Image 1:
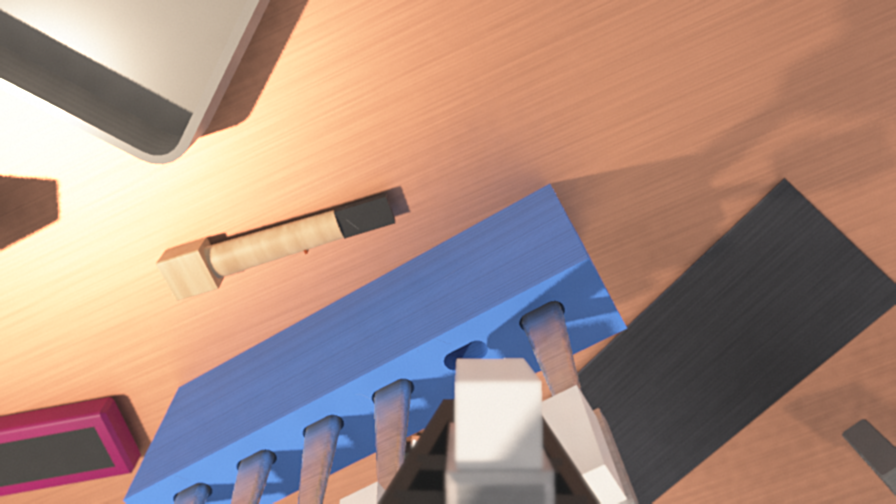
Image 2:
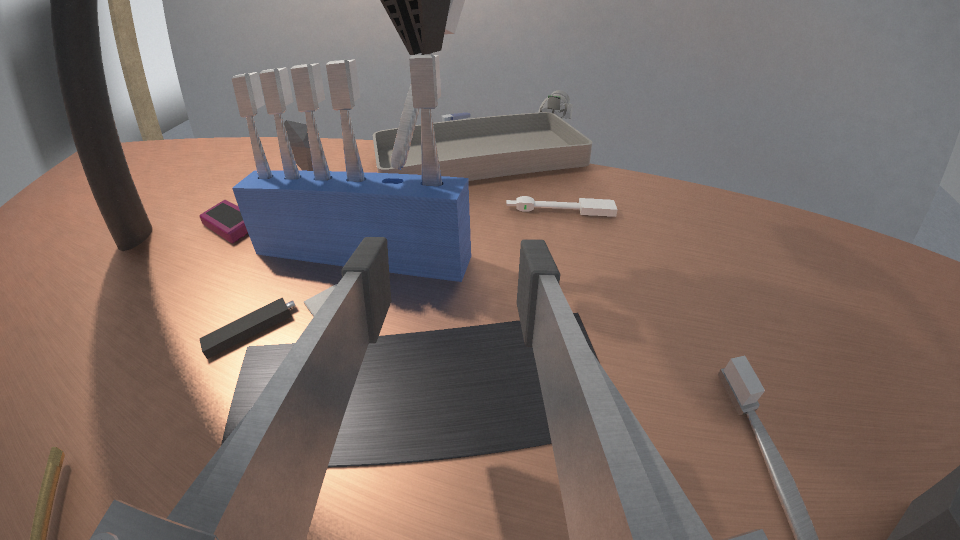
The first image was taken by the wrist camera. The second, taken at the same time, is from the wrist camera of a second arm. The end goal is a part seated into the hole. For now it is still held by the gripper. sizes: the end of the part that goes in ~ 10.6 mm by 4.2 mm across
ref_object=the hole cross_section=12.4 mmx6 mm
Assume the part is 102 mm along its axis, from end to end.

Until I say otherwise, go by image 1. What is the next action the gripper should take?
Swing the part's back end 29° away from the camera, pivoting on its leading end. Turn it 30° counterclockwise, as seen from its back end. Move the part 2.7 mm left and 1.4 mm away from the camera. Then guide it straight in.
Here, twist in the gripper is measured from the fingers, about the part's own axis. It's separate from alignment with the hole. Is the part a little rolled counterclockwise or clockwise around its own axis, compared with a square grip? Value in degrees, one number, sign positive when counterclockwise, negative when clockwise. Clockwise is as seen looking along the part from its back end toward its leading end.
2
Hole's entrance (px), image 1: [465, 355]
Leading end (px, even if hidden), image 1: [478, 366]
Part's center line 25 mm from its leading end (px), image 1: [480, 381]
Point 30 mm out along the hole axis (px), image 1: [475, 433]
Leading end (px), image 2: [396, 168]
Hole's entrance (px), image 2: [392, 181]
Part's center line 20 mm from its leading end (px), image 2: [405, 131]
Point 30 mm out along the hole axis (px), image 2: [385, 128]
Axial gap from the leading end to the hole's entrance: 7.4 mm
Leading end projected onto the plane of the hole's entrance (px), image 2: [398, 181]
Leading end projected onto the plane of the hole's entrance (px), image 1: [475, 349]
